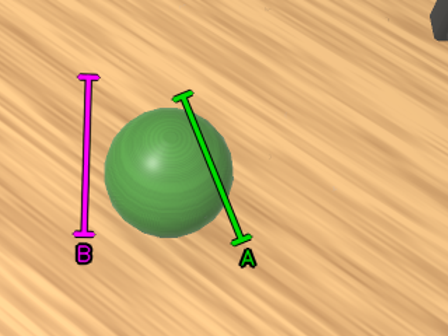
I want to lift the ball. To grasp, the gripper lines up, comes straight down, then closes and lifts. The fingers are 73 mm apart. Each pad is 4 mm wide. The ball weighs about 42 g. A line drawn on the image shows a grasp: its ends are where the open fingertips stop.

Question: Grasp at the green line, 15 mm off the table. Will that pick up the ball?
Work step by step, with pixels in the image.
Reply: Open fingertips: [182, 96] and [241, 240]
Way in: clear.
The fingers overlap it by 28 mm from their tips.
They only catch its edge, so the first finger pushes it aside.
Answer: No.
